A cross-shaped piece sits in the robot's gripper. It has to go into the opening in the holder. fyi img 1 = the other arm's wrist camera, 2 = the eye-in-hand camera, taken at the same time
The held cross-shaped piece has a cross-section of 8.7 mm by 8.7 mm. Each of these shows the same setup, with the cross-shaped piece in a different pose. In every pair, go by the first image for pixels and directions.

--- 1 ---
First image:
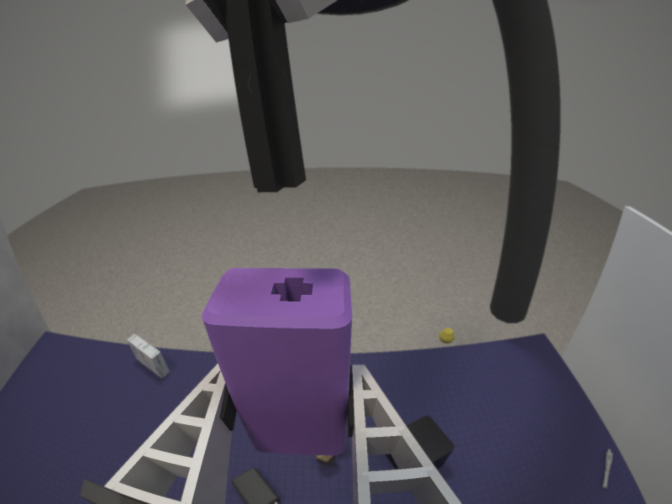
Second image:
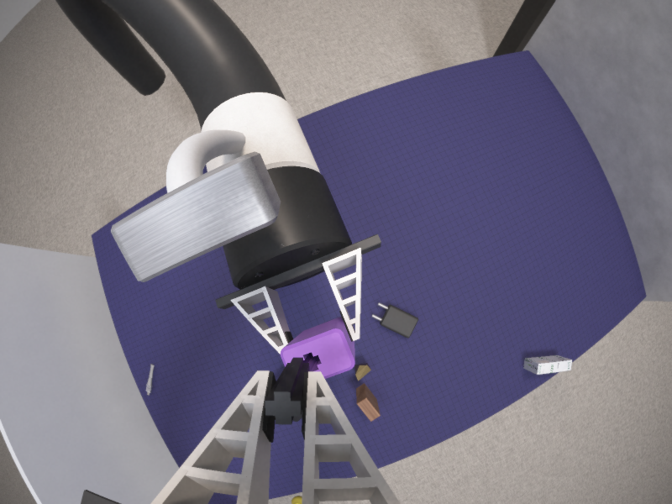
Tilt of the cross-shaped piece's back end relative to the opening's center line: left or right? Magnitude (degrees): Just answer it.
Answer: 6° left
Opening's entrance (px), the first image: (292, 288)
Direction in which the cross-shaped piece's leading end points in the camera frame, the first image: [0.11, 0.86, 0.49]

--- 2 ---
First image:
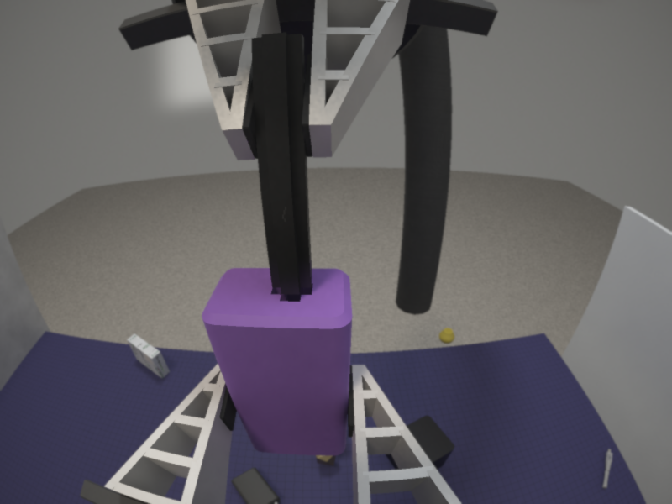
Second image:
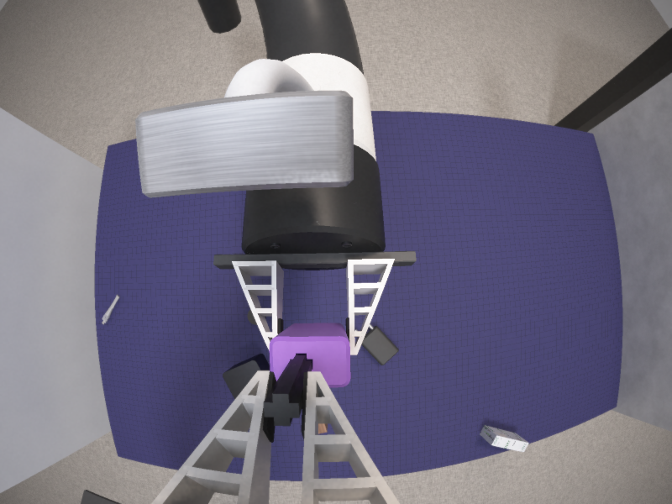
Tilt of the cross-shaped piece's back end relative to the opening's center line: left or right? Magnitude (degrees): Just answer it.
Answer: 0°
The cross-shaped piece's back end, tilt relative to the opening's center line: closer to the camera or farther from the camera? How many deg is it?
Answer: 0°
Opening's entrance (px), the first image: (292, 288)
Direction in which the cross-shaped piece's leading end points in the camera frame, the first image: [0.01, 0.87, 0.49]

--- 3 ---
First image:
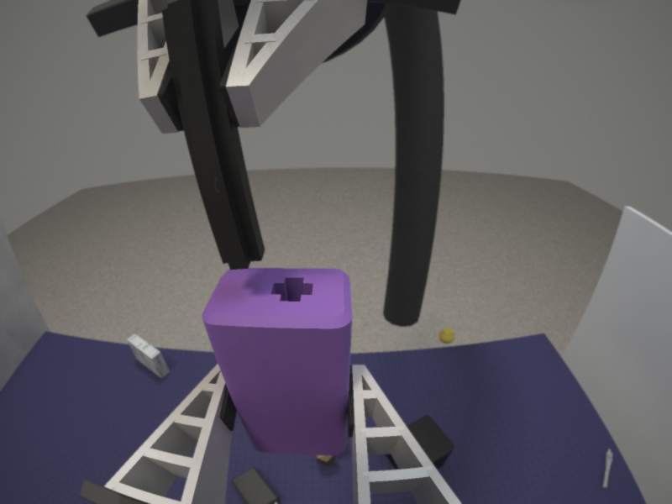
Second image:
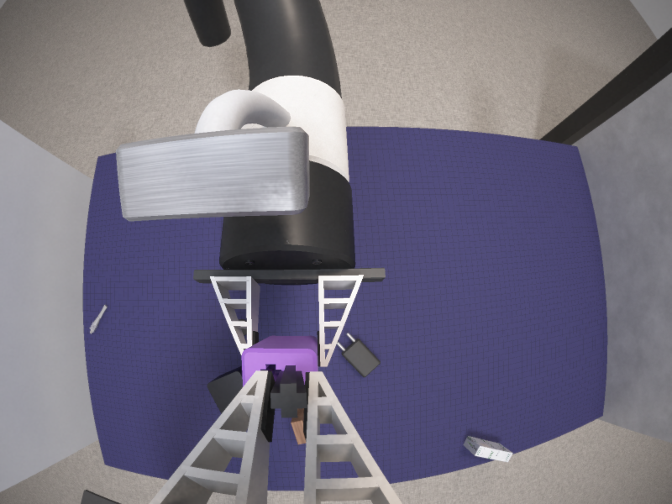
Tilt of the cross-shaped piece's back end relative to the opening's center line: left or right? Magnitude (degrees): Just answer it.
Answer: 6° left
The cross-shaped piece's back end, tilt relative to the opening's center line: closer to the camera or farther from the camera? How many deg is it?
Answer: 4° closer
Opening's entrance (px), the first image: (292, 288)
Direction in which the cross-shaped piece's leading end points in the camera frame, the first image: [0.09, 0.82, 0.56]

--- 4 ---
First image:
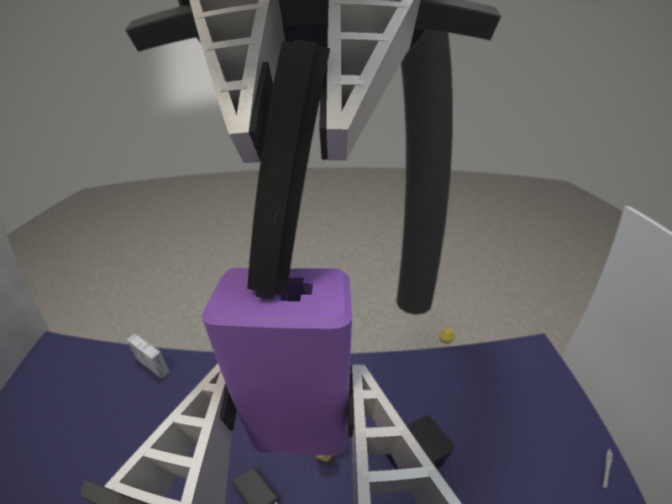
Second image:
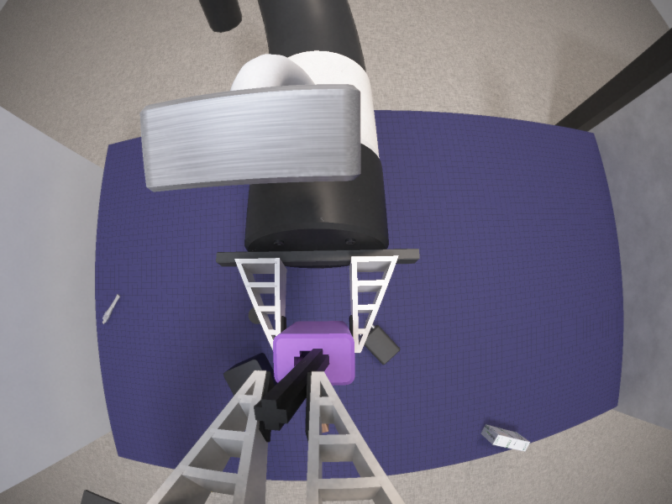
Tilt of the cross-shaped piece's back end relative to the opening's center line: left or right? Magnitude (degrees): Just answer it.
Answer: 12° right
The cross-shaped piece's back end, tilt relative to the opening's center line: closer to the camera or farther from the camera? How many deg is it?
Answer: 3° farther
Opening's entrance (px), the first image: (292, 288)
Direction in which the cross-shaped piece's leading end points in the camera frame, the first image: [-0.19, 0.90, 0.40]

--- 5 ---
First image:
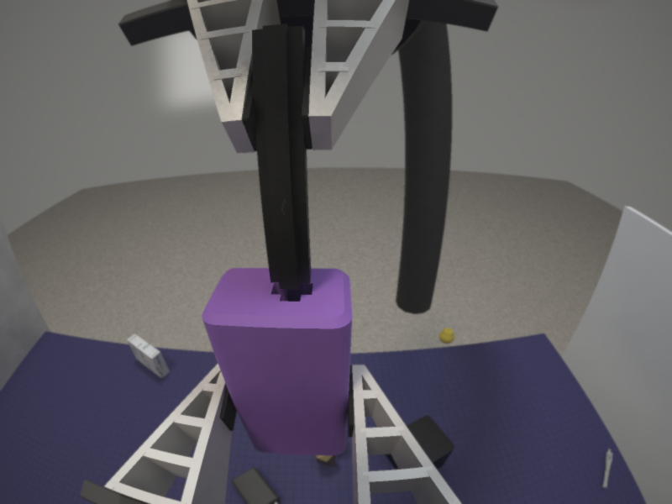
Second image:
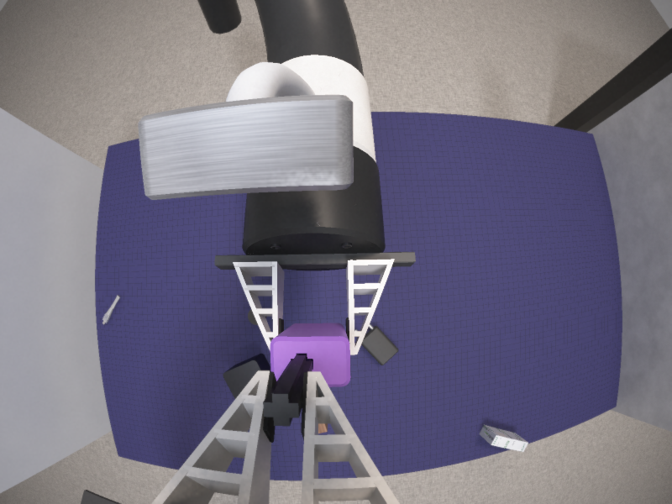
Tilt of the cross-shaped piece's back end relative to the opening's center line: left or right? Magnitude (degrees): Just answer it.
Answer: 0°
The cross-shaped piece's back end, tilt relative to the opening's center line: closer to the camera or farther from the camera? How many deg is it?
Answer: 0°
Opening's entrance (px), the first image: (292, 288)
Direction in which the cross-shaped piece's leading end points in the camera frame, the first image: [0.00, 0.87, 0.49]
